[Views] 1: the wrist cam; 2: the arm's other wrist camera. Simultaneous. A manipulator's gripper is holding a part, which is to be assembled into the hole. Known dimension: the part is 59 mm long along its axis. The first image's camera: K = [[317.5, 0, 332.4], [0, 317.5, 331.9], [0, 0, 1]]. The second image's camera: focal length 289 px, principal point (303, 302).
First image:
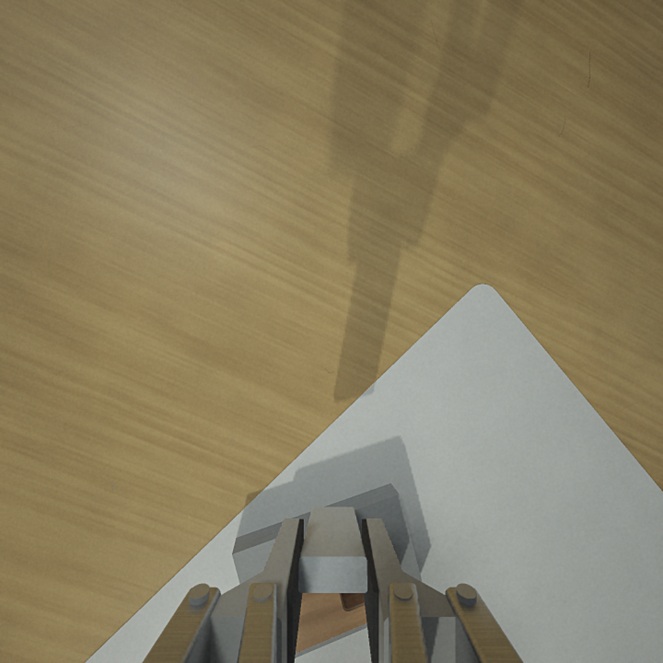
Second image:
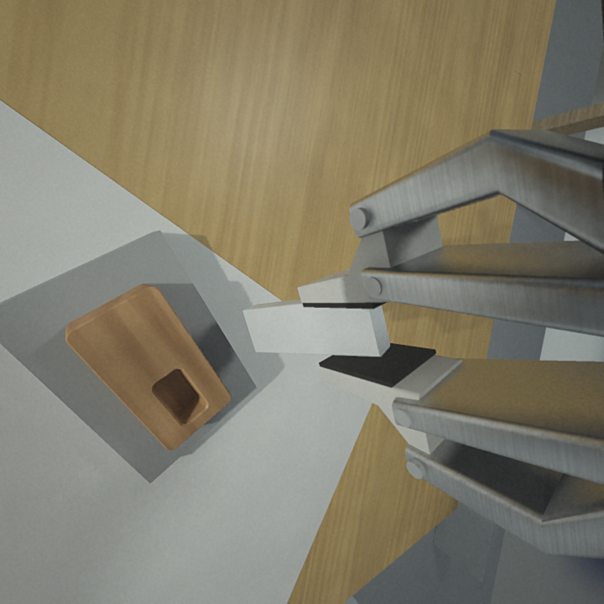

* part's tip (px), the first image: (332, 517)
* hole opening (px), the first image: (364, 590)
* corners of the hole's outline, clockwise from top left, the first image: (339, 587), (383, 570), (389, 593), (345, 611)
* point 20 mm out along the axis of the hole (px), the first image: (376, 626)
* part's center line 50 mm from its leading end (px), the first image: (332, 561)
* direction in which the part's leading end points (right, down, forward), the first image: [0.00, 0.28, 0.96]
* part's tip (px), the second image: (256, 328)
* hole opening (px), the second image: (182, 397)
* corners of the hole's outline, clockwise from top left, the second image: (151, 387), (179, 367), (208, 406), (184, 426)
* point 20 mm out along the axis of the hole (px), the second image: (199, 420)
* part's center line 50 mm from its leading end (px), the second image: (353, 323)
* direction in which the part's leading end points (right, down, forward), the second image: [-0.76, 0.09, 0.64]
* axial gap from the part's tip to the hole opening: 2.7 mm
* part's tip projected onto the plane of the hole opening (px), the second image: (253, 326)
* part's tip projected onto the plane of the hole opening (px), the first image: (332, 514)
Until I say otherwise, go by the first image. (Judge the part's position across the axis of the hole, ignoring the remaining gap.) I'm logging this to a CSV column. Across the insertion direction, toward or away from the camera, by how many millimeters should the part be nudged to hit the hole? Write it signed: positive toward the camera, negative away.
-40.6
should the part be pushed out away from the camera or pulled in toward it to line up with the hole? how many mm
pushed out away from the camera, 40.6 mm
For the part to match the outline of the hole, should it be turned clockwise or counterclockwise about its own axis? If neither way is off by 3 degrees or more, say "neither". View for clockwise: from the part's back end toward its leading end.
counterclockwise
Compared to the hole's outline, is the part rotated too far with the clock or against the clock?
with
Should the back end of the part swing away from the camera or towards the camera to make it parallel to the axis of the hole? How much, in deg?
away, 16 degrees
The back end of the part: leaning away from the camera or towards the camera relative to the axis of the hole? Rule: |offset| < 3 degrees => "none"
towards
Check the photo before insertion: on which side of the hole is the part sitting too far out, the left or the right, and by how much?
The left, 4.2 mm
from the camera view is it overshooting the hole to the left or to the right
to the left
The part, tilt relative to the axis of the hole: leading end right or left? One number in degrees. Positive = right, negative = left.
4
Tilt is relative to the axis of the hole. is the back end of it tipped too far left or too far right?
left
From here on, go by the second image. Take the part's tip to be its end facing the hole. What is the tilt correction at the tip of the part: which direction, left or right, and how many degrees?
Right, 12°
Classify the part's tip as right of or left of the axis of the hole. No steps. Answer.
right
